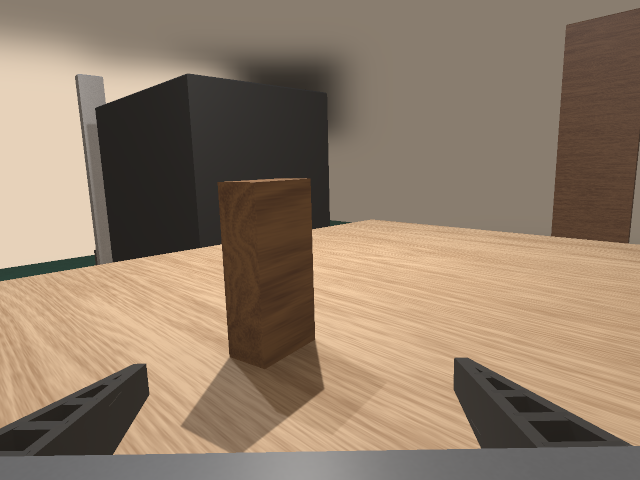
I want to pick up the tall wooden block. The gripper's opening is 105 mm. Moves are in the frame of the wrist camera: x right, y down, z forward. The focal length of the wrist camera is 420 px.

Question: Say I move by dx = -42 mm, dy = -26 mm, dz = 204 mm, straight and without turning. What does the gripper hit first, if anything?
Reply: The tall wooden block

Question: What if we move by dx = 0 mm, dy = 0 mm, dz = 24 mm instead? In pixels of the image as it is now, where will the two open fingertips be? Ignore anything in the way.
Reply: (172, 359) and (434, 353)

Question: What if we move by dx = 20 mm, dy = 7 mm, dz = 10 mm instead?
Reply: (212, 388) and (499, 383)

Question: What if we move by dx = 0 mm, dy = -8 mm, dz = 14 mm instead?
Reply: (162, 347) and (442, 341)

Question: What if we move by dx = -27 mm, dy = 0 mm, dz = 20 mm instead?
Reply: (99, 362) and (366, 356)
